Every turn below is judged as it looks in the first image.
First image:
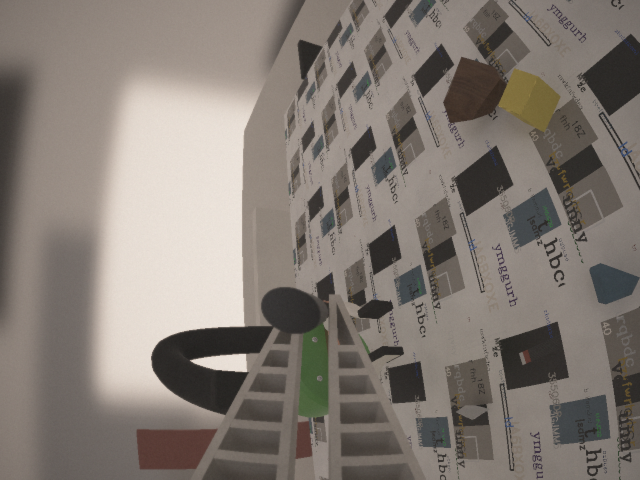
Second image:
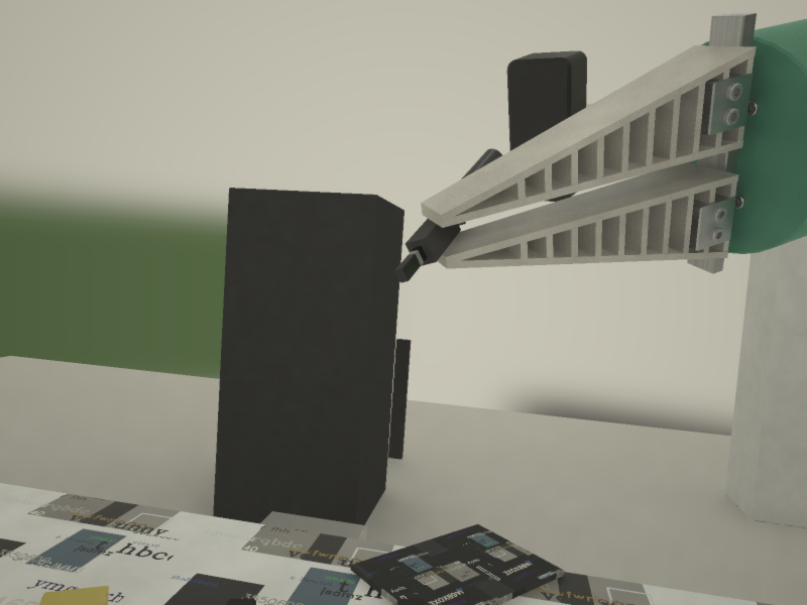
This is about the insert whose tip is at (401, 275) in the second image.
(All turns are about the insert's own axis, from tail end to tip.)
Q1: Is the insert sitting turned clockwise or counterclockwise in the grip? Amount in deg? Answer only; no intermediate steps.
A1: clockwise, 18 degrees
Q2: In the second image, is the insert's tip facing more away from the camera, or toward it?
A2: toward
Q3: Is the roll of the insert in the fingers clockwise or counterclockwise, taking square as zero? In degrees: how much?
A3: clockwise, 18 degrees
